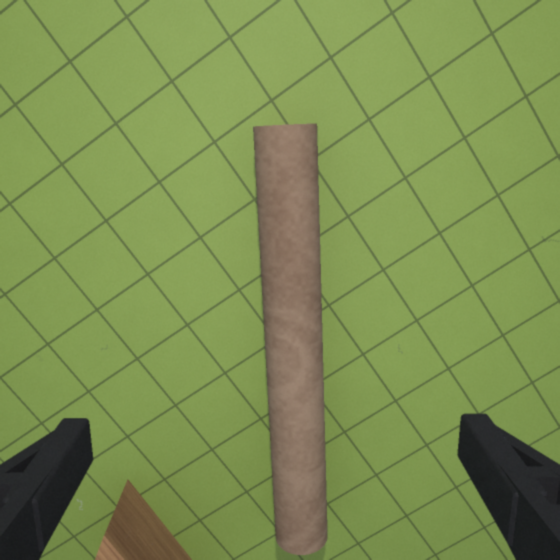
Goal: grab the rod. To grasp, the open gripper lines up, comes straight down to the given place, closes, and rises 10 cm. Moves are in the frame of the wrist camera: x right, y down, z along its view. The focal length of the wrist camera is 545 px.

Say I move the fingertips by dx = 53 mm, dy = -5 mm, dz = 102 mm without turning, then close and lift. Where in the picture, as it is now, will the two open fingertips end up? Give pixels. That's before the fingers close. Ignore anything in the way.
[303, 354] and [504, 352]

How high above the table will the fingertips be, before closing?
10 mm

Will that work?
No

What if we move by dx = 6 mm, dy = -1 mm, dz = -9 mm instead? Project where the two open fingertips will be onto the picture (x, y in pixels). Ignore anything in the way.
[107, 448] and [502, 443]
